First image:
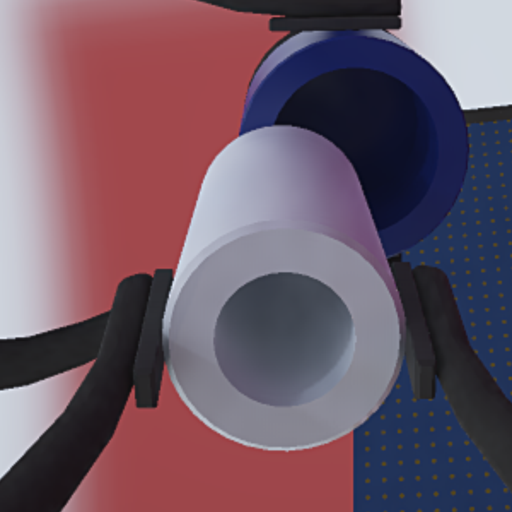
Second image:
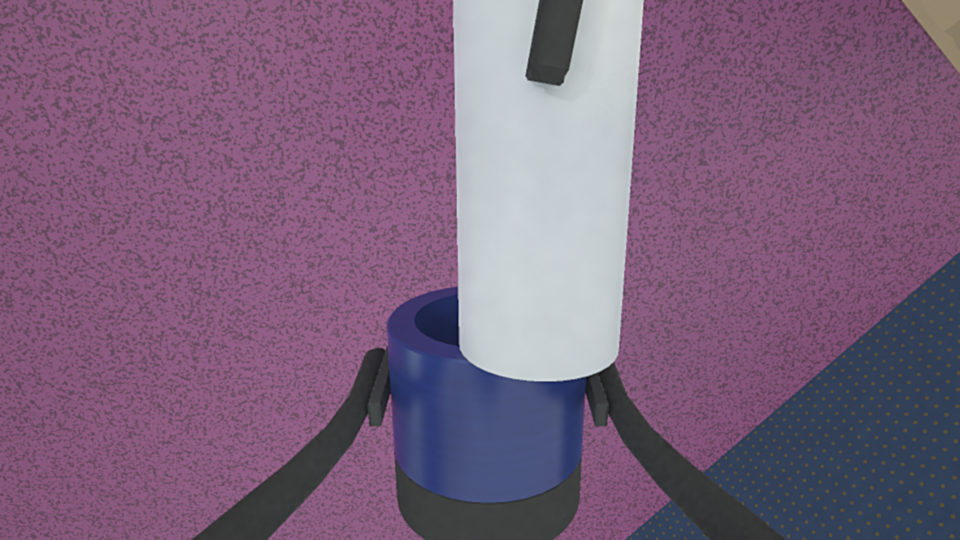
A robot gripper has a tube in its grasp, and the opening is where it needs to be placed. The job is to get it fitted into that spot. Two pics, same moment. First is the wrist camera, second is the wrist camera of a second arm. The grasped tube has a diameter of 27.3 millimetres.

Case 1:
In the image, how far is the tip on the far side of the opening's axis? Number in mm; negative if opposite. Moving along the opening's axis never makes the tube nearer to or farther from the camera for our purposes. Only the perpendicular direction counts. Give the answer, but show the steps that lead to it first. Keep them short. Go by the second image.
The second image: tip at [538, 343], opening at [487, 316]
The first image: tip at [281, 206], opening at [354, 152]
Let g be the gap along the axis, d the offset away from the second image's camera, and s the offset to the right in the second image
s ≈ 9.3 mm
In the second image it looks -4.5 mm out along the axis: 0.92 g + 0.38 d - 0.02 s = -4.5
In the first image it looks -14.5 mm across the axis (right is positive): 0.93 d - 0.38 s = -14.5
Solving: g = 0.2 mm, d = -11.8 mm
So: -11.8
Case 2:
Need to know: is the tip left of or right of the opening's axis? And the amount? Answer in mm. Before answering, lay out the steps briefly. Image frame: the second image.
Tip at [538, 343], opening at [487, 316]
Gap along the axis ≈ 0.2 mm
Pushed straight in, it lands at [538, 343]
Its miss has a component of 50.7 px right
Scale that way ≈ 5.47 px/mm
Offset = 50.7 / 5.47 = 9.3 mm
So: right, 9.3 mm
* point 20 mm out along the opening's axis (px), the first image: [364, 179]
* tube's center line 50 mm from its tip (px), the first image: [284, 311]
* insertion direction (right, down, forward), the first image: [-0.03, -0.20, 0.98]
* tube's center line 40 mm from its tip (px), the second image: [544, 103]
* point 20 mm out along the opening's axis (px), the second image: [487, 215]
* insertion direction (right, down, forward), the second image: [0.01, 0.95, 0.31]
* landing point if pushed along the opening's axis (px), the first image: [281, 205]
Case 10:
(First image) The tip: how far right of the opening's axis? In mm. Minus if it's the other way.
-12.1
